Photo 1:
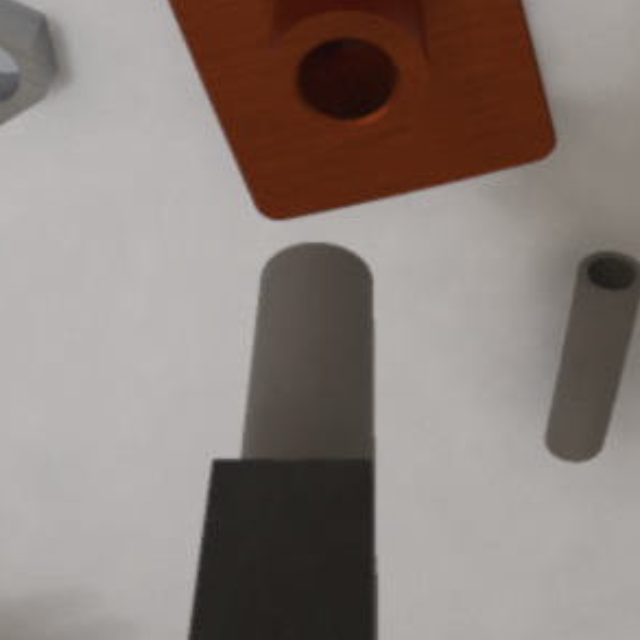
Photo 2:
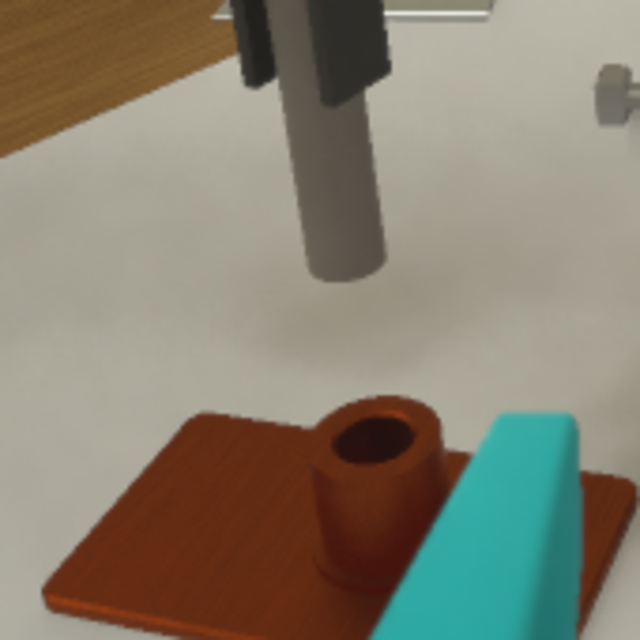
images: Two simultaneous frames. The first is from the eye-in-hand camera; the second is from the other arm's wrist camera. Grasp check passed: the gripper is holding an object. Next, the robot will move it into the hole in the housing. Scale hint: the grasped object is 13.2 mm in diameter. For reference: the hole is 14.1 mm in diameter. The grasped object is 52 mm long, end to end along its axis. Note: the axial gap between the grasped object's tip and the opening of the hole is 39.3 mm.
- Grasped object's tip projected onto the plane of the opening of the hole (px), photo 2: (375, 451)
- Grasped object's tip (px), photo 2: (347, 261)
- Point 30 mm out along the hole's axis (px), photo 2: (353, 294)
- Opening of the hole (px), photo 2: (374, 436)

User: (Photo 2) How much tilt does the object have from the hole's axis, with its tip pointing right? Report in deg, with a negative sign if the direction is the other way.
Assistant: 0

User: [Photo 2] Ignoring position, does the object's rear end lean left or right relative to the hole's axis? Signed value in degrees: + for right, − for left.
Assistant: 0
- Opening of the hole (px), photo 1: (346, 83)
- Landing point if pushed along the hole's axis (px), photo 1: (325, 100)
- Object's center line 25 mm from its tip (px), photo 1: (308, 447)
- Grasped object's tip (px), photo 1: (316, 283)

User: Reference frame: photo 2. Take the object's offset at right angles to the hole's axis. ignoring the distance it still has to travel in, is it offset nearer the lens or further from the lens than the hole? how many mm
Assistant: nearer the lens, 4.4 mm

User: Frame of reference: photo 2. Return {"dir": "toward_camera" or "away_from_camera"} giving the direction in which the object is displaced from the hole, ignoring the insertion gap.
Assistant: {"dir": "toward_camera"}
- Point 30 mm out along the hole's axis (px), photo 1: (344, 214)
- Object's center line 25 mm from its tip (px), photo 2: (327, 128)
